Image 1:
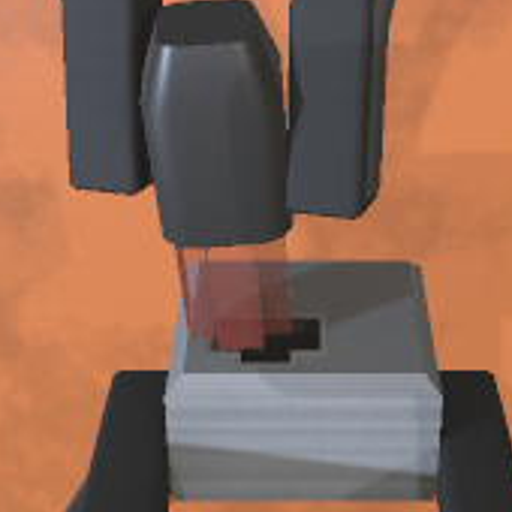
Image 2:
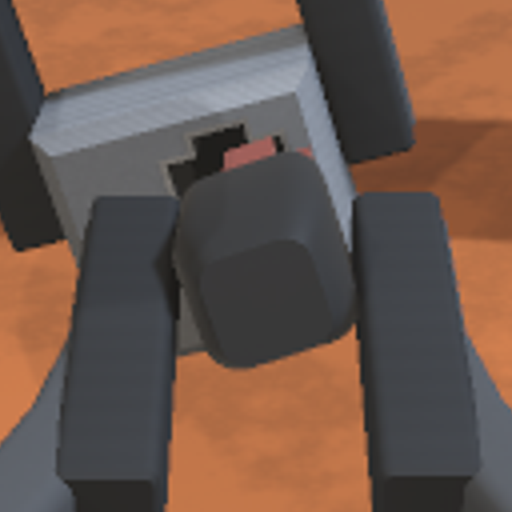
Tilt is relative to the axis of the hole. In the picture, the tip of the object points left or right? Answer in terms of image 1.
right
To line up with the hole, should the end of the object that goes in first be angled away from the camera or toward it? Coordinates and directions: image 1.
toward
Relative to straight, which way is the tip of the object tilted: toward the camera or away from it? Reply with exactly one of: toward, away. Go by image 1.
away
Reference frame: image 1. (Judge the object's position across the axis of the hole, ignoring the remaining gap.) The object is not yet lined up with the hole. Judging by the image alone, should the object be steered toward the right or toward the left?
Toward the right
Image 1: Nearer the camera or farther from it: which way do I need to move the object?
Nearer the camera.
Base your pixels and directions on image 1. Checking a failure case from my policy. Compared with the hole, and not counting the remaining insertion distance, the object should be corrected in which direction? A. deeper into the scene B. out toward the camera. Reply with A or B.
B
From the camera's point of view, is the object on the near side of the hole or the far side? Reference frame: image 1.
The far side.
